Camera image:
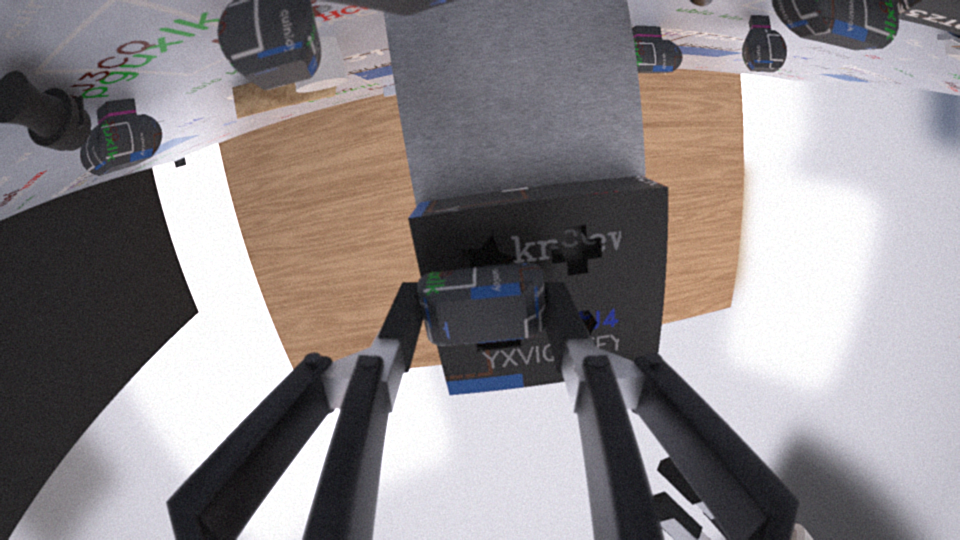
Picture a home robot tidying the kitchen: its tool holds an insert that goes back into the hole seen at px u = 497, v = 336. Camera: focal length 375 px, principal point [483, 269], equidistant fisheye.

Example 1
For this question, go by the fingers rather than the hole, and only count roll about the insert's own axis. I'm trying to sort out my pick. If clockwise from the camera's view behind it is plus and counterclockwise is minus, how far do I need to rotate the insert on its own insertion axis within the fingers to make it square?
6°

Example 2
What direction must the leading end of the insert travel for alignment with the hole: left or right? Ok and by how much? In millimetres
Right, 5.3 mm

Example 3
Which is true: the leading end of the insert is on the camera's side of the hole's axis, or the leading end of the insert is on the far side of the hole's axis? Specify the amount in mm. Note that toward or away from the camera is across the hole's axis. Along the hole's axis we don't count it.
Camera's side, 27.9 mm

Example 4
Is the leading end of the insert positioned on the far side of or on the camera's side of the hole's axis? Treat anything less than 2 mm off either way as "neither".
Camera's side

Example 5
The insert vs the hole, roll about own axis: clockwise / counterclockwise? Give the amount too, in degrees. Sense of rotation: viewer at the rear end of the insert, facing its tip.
Clockwise, 2°

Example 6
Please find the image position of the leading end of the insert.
[482, 279]

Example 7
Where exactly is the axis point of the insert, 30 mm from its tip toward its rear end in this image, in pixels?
[482, 317]

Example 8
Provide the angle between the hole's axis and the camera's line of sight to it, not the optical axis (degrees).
33°

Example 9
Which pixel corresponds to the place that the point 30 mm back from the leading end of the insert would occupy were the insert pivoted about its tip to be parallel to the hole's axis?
[482, 317]

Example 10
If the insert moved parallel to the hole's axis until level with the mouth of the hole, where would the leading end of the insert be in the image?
[482, 277]

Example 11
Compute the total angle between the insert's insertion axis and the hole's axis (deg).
0°
